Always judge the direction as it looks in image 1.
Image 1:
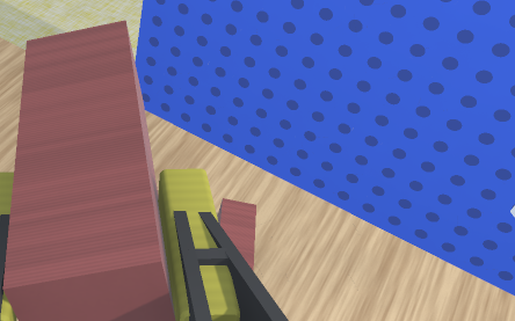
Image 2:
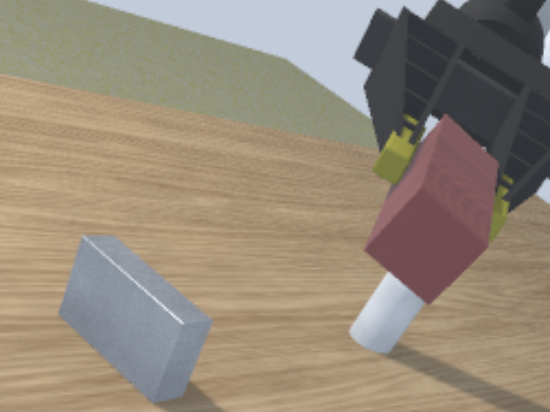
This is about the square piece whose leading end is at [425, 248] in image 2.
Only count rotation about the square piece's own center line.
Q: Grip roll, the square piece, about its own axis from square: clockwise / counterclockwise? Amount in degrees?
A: Counterclockwise, 12 degrees
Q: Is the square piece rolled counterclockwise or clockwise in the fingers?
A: Counterclockwise
